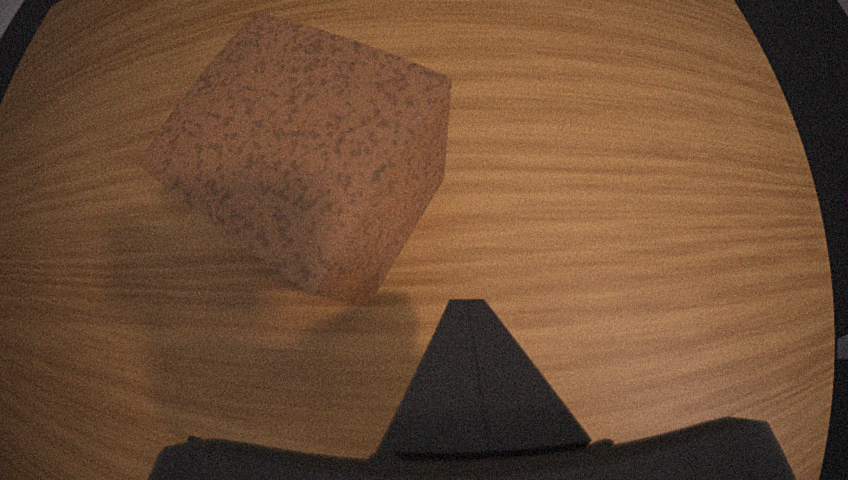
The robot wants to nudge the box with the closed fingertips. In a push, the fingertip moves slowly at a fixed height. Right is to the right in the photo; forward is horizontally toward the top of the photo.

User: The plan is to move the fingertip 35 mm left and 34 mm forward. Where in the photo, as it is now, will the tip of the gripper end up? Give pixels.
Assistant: [354, 205]

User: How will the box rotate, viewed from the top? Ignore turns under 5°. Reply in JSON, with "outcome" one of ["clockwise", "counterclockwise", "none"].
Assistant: {"outcome": "none"}

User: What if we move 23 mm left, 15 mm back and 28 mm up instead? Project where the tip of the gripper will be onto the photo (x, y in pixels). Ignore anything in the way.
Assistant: [372, 376]

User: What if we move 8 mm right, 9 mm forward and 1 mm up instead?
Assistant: [492, 282]

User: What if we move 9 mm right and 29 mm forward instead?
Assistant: [491, 221]

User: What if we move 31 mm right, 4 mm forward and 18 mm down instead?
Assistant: [545, 301]

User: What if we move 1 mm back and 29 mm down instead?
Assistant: [458, 317]

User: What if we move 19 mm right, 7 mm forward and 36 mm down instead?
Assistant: [503, 297]

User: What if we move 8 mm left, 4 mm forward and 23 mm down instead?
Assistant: [436, 304]
